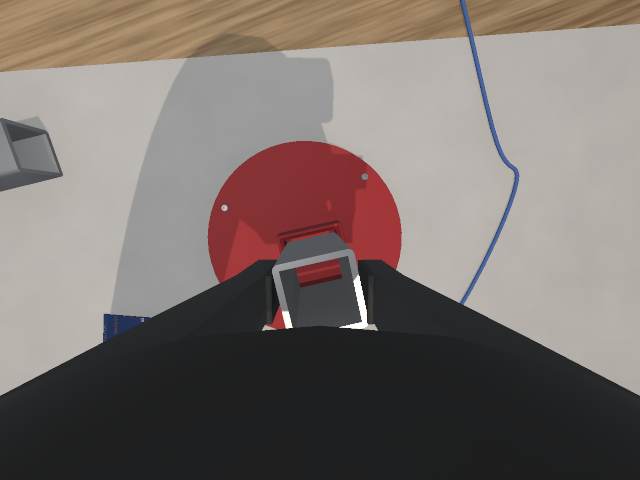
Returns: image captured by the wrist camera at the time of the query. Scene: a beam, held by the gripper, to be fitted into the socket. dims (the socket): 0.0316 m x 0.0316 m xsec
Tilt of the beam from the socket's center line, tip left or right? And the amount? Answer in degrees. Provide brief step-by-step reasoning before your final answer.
Tip at (316, 262)
50 mm back along its center line: (319, 285)
If it were straight, that would be at (320, 285)
The difference has a component of 0.7 px left
At about 2.43 px/mm, that's 0.7 / 2.43 = 0.3 mm
Its back end leans asin(0.3 / 50) = 0° that way
So: 0°
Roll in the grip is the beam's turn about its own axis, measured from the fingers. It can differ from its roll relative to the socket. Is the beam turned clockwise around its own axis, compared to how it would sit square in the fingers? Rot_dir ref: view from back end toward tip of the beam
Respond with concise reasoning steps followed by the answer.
Across its tip, its midline runs from (291, 268) to (341, 256)
Square in the fingers, that would run from (290, 262) to (342, 262)
So it's rolled about 13° counterclockwise
So: no
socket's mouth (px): (315, 261)
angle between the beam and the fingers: 2°
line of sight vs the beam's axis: 11°
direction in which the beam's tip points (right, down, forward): [-0.04, -0.12, 0.99]
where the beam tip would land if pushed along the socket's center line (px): (316, 261)
